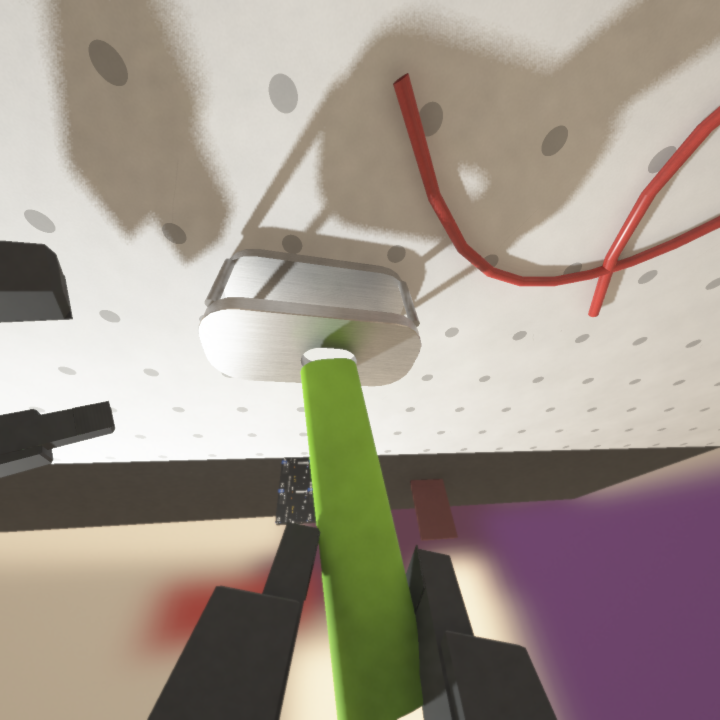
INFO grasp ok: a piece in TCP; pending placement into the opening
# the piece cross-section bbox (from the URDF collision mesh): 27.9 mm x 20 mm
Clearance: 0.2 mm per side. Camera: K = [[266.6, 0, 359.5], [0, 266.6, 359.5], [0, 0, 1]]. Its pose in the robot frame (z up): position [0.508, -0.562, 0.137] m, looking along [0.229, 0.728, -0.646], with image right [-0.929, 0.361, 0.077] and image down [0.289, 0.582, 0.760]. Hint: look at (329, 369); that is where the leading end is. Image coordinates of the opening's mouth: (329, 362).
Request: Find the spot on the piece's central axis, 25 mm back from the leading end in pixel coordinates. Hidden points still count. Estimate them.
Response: (337, 416)

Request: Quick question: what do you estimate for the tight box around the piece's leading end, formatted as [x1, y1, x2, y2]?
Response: [300, 357, 356, 380]

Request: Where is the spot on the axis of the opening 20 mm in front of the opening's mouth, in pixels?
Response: (329, 395)

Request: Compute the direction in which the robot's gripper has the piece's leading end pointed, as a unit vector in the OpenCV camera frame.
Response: [-0.21, -0.83, 0.51]

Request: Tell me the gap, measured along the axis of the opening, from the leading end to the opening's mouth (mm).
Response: 4.9

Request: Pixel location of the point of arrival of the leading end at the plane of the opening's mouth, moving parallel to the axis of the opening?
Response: (328, 362)

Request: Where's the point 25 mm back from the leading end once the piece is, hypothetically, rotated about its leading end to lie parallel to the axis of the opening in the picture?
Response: (329, 414)

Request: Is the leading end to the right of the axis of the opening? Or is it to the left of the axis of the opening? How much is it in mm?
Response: 0.0 mm

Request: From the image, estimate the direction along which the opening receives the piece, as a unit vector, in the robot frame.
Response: [0.00, 0.00, -1.00]

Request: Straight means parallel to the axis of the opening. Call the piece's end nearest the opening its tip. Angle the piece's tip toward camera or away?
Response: away

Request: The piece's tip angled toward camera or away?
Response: toward

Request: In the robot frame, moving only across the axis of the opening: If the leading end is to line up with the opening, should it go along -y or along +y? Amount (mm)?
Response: 0.0 mm

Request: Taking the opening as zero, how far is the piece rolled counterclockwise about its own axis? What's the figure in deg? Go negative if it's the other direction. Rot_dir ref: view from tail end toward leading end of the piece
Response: +1

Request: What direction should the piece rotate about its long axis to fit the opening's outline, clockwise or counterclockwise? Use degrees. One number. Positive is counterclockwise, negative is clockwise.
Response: -1

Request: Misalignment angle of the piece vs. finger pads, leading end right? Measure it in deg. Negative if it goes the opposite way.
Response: -22

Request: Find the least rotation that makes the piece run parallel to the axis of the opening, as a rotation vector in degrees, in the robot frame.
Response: [11, 4, 0]

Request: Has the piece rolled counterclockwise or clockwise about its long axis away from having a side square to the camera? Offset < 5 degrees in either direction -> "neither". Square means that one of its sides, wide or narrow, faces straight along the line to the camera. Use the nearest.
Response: Clockwise

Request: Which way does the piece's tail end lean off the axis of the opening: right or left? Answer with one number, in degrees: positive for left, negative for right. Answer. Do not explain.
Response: -8

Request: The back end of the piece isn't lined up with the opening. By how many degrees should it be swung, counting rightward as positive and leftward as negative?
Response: -8°
